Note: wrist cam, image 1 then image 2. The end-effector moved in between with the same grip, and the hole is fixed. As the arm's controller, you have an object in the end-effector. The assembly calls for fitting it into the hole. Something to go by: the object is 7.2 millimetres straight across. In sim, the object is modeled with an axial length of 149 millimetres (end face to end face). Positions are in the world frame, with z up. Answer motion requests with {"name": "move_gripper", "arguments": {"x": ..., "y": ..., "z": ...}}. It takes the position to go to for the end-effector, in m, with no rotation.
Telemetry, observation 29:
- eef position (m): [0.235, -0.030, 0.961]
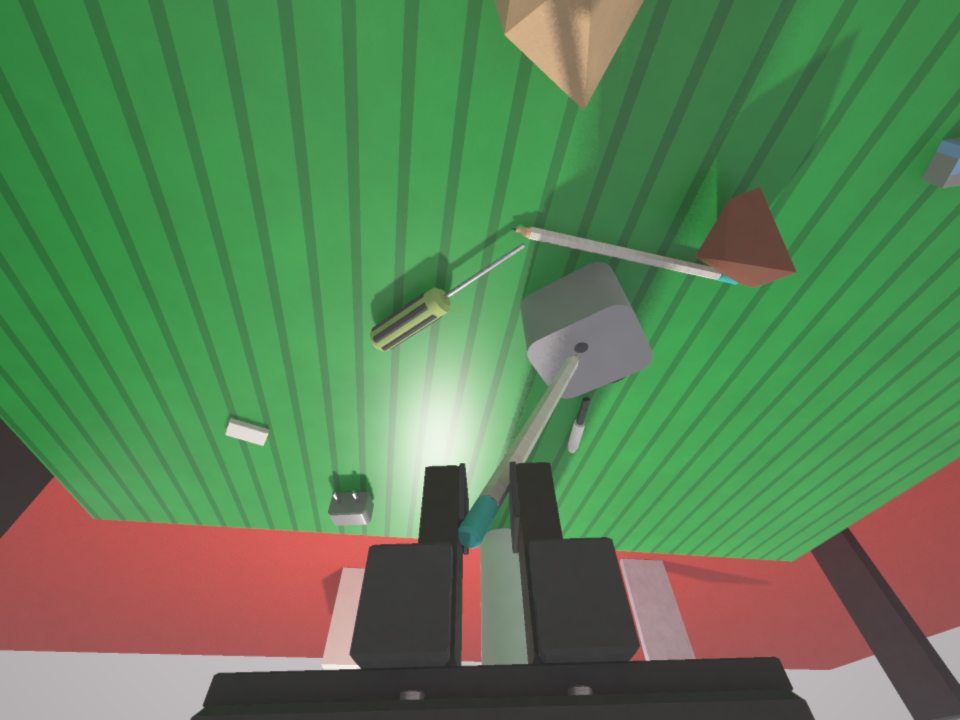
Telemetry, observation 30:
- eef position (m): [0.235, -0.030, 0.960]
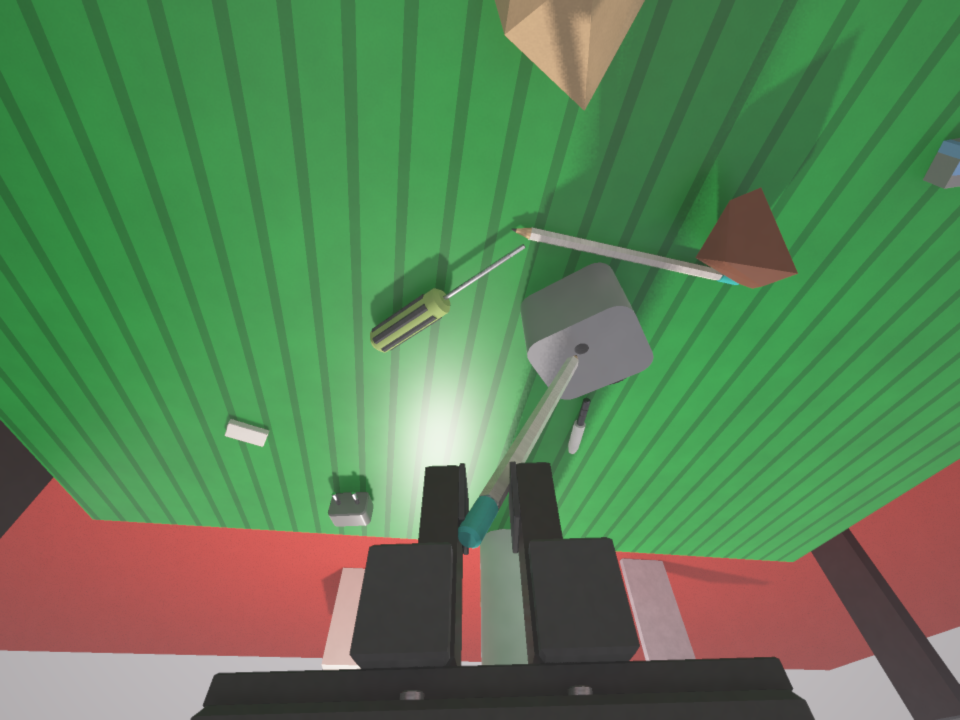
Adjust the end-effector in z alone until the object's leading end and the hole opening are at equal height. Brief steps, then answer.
Now at [0.235, -0.030, 0.960]
Move by [0.000, 0.000, -0.002]
x: 0.235 + 0.000 = 0.235
y: -0.030 + 0.000 = -0.030
z: 0.960 - 0.002 = 0.958
Answer: {"name": "move_gripper", "arguments": {"x": 0.235, "y": -0.030, "z": 0.958}}
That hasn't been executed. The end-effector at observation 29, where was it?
[0.235, -0.030, 0.961]
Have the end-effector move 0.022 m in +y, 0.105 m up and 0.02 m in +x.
{"name": "move_gripper", "arguments": {"x": 0.255, "y": -0.008, "z": 1.065}}
